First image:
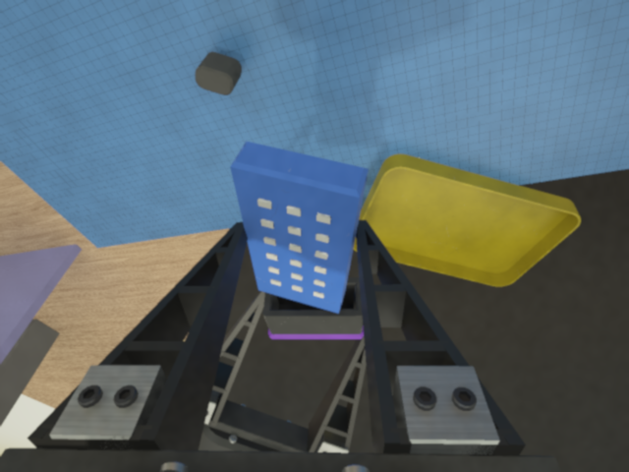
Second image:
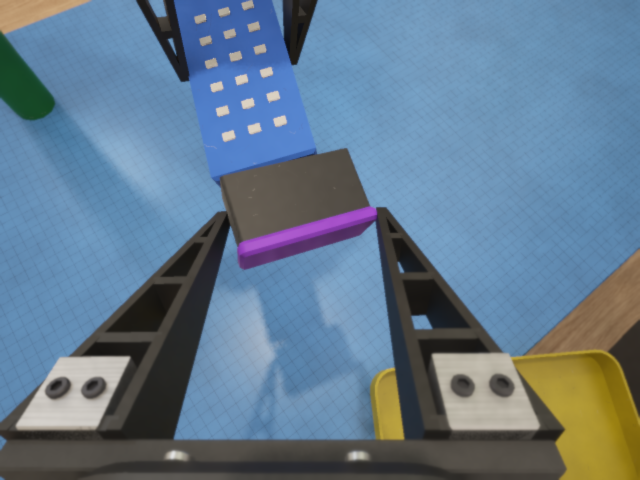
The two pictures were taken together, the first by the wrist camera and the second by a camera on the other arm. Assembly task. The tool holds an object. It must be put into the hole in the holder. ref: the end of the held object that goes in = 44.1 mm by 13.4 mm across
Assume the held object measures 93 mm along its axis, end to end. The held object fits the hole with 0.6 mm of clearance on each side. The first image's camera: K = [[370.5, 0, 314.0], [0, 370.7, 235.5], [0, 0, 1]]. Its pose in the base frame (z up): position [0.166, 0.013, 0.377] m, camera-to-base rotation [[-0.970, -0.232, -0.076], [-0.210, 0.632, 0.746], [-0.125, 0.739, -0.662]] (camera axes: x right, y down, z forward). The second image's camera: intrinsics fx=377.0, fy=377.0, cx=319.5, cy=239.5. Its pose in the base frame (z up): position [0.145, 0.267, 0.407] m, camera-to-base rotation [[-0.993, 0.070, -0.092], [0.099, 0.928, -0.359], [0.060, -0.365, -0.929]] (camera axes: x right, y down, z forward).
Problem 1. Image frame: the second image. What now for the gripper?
Tilt the object's back end 4° left, pivoting on its tip. Twist it 16° counterclockwise, as seen from its back end. Move the object 0.0063 m right. Then push it straight in.

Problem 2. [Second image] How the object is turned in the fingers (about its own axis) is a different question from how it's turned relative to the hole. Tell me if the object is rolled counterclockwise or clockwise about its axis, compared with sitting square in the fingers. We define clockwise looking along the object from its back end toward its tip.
Clockwise
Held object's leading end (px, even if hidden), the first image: [301, 291]
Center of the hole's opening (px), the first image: [313, 296]
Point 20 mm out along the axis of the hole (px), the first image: [311, 278]
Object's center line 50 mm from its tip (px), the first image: [300, 238]
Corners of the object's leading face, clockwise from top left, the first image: [269, 273], [341, 293], [336, 311], [262, 289]
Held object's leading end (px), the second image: [267, 172]
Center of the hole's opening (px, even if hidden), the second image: [284, 173]
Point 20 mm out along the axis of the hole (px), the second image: [269, 132]
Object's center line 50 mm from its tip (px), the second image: [241, 72]
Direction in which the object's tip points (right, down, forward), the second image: [0.27, 0.94, -0.23]
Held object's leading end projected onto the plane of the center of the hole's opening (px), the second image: [269, 178]
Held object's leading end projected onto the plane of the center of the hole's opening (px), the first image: [302, 294]
